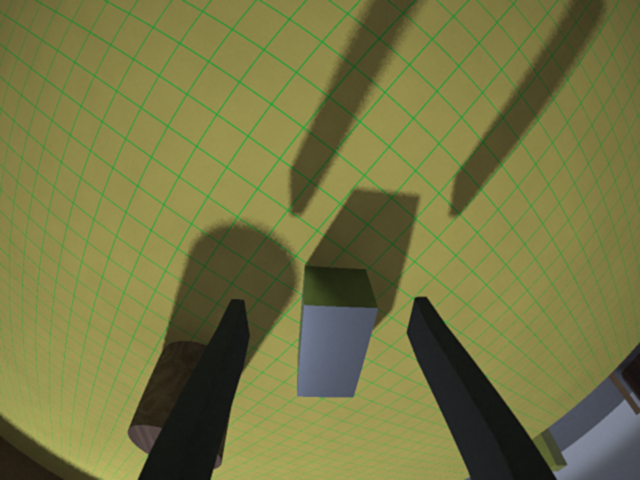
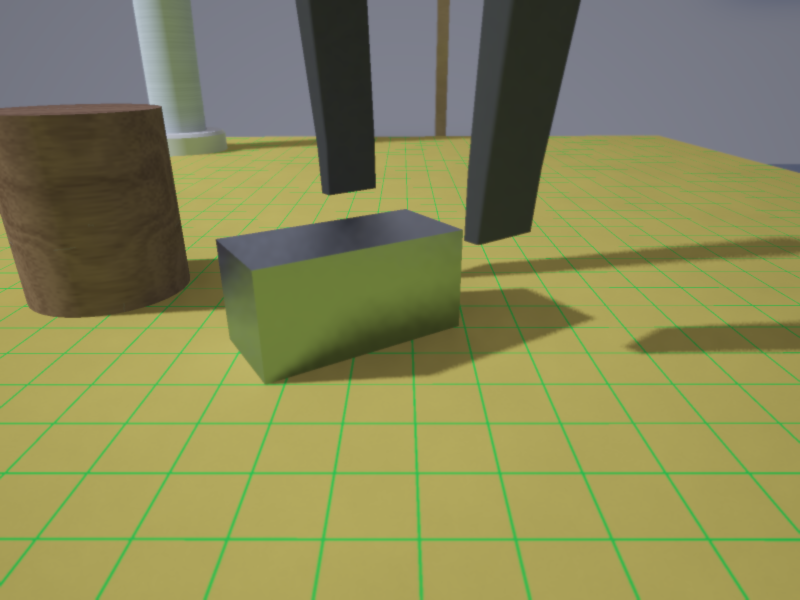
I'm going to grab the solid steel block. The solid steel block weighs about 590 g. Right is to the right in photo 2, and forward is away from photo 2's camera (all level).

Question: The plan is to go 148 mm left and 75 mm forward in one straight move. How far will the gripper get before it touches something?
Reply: About 118 mm
